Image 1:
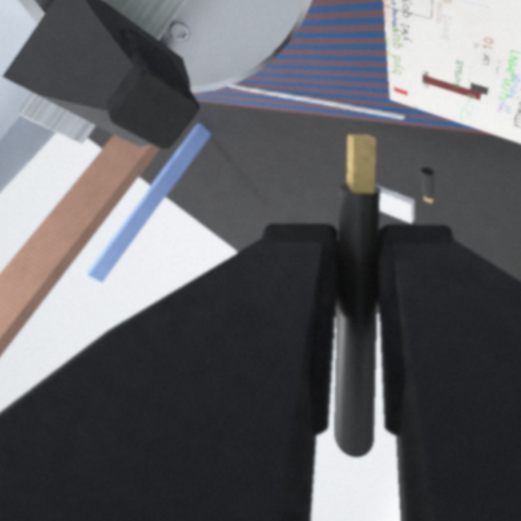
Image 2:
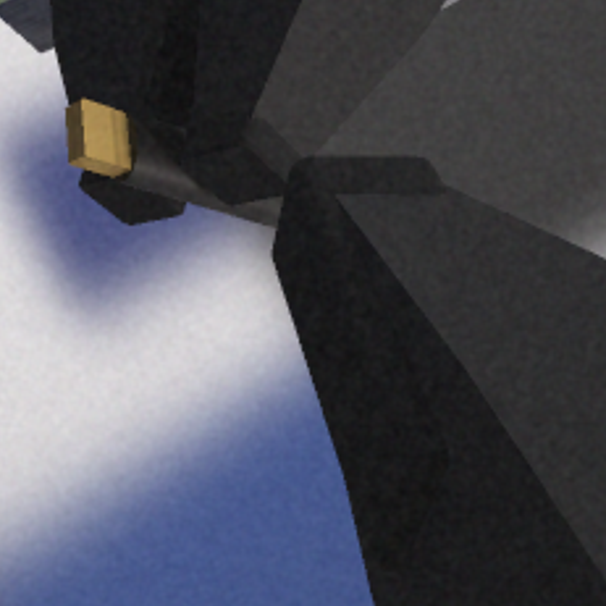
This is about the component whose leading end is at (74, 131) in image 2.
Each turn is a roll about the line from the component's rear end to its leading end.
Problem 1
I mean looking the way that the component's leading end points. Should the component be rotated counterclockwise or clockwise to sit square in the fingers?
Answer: Counterclockwise

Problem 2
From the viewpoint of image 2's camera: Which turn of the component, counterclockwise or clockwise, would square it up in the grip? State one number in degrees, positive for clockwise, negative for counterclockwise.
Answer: 7.3
